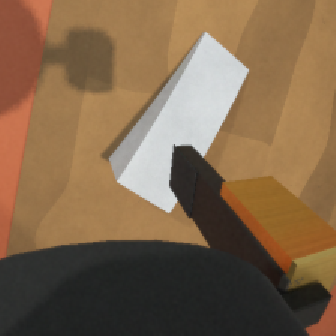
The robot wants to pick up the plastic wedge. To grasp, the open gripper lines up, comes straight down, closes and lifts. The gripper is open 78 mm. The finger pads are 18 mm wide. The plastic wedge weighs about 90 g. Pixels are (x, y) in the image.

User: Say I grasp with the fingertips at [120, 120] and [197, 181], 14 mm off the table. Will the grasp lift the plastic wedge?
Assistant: Yes
